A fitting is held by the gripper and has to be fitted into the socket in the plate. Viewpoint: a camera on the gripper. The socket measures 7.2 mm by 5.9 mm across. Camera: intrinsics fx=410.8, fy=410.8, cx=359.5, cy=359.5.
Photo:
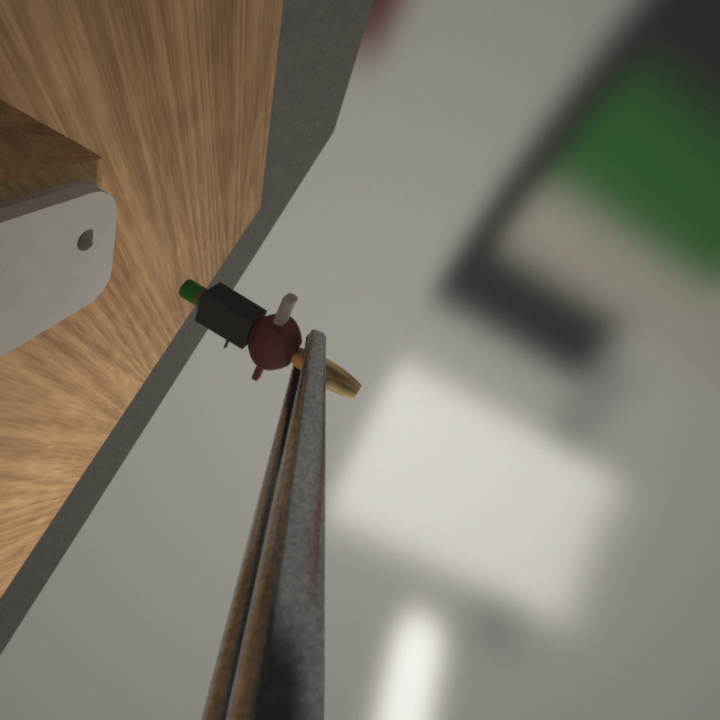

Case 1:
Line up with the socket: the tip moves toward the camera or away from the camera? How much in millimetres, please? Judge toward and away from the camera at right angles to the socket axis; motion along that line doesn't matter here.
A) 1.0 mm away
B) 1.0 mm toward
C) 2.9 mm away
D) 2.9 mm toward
D

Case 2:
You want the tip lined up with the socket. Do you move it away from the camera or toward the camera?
Toward

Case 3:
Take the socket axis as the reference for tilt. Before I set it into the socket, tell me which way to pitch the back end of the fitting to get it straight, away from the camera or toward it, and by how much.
Away from the camera by 3.8°

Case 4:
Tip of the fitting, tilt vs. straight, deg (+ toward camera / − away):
-3.8°
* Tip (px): (185, 287)
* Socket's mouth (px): (86, 240)
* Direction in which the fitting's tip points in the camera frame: [-0.85, -0.52, -0.02]
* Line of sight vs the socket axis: 59.3°
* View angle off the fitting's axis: 66.7°
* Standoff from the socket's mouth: 30.1 mm
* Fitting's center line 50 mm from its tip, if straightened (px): (323, 370)
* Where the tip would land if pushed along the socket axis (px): (97, 235)
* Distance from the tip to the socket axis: 4.1 mm
